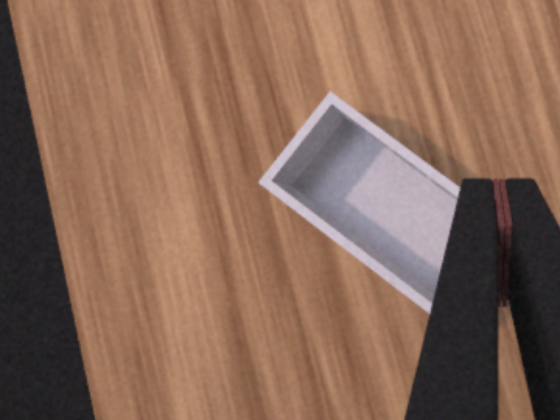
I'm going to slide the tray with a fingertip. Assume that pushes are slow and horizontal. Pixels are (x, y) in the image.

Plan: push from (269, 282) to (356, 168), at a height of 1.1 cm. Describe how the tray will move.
It slides, and turns clockwise by about 35° (seen from above).
